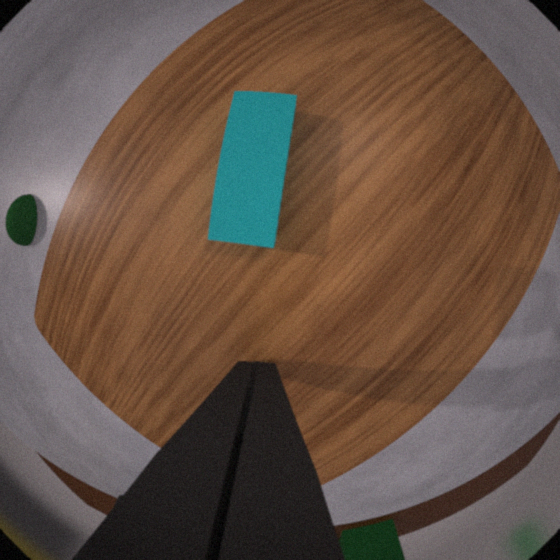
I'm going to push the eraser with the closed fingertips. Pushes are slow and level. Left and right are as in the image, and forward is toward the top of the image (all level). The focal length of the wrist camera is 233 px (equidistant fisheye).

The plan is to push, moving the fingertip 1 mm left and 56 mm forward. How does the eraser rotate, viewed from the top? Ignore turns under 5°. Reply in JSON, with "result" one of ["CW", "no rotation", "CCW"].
{"result": "no rotation"}
